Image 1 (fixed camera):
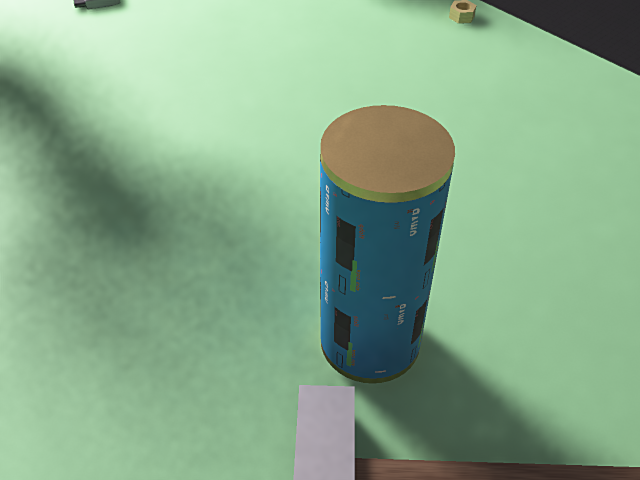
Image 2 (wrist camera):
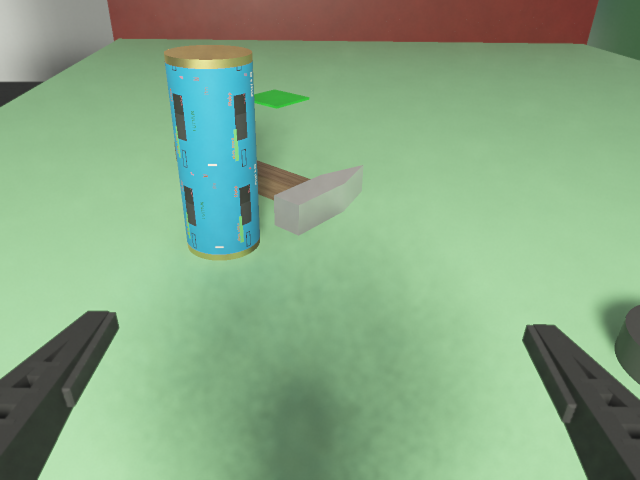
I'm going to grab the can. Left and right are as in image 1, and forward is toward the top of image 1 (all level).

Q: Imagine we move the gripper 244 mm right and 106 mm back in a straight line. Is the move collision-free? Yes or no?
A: No
